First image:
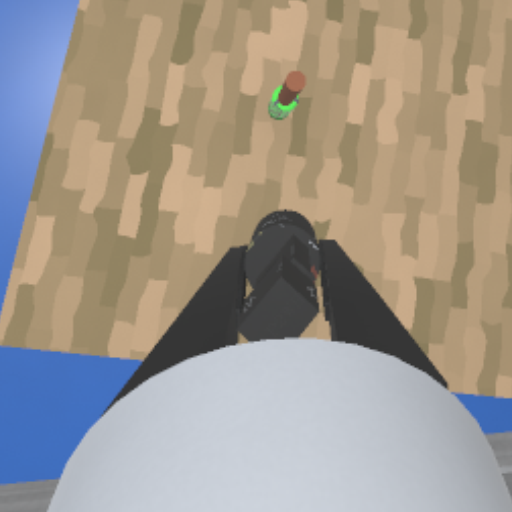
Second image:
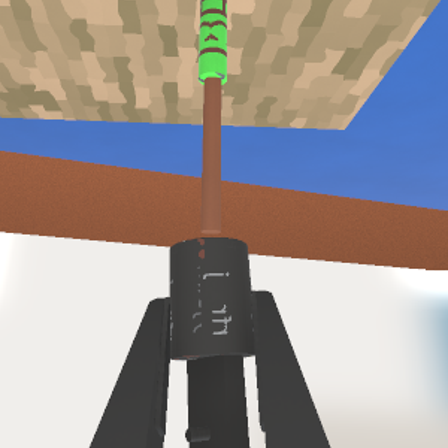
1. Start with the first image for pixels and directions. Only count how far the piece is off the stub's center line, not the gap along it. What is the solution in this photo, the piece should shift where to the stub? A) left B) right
B

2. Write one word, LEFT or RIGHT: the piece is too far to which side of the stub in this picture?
LEFT

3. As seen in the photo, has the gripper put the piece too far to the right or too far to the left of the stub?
It has put it too far to the left.

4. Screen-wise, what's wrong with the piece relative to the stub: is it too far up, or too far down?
It's too far down on the screen.

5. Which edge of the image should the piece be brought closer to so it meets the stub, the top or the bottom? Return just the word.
top

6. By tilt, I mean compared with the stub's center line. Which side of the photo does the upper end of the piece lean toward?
The left.

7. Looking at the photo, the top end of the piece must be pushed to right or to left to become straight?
right

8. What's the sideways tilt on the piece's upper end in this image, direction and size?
Left, 4°

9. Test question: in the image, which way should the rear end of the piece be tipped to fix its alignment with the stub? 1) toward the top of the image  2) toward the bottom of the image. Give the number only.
1

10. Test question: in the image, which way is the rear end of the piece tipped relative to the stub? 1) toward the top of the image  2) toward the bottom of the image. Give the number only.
2
